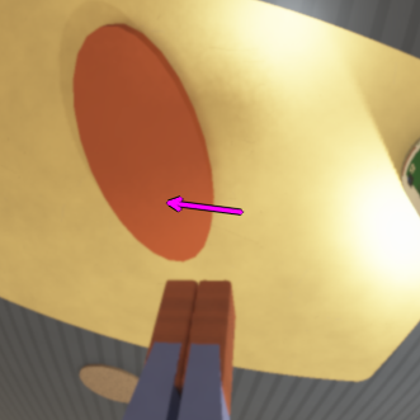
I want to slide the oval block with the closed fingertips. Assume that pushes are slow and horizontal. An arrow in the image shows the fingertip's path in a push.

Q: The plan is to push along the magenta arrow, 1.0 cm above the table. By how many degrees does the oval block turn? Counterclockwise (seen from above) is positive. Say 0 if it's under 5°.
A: -17
